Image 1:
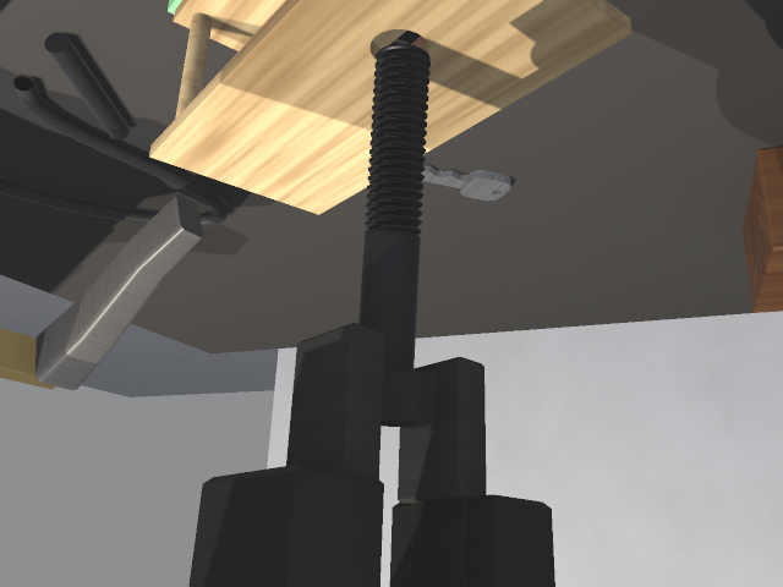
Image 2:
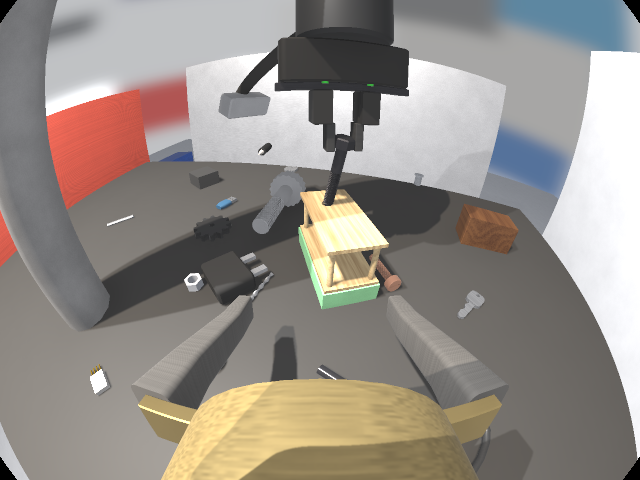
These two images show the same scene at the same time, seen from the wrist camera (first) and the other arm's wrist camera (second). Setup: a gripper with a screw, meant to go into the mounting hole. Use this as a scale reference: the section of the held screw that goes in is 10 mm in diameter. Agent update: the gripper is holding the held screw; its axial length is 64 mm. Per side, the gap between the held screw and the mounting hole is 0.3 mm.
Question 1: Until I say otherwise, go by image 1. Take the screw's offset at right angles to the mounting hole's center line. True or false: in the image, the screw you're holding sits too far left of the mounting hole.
False

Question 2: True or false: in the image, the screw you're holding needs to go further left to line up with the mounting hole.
True

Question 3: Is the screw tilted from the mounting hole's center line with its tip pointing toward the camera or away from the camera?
Toward

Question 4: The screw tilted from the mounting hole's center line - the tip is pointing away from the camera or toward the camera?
Toward

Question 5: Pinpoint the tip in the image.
x=403, y=56

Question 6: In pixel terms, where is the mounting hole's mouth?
x=399, y=49

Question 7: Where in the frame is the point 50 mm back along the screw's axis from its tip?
x=386, y=336

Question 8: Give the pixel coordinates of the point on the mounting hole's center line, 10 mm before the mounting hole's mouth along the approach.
x=397, y=97

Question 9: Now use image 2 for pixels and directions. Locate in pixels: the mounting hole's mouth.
x=327, y=203

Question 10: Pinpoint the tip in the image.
x=328, y=202

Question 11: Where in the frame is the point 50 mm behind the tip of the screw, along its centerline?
x=340, y=153

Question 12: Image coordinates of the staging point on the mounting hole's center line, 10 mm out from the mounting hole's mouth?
x=328, y=193

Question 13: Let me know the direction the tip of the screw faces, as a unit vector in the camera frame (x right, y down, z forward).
[-0.19, 0.71, 0.67]

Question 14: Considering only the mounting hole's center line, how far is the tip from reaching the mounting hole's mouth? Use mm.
1.0 mm

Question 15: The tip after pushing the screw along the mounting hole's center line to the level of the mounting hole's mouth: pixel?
x=328, y=203

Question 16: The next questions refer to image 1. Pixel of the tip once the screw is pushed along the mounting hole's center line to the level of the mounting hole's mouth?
x=403, y=51

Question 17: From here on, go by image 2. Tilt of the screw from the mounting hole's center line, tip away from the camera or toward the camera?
Away

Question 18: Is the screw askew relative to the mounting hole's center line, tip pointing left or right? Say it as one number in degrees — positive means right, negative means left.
-9

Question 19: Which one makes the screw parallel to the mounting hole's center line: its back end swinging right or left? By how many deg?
Left, 9°
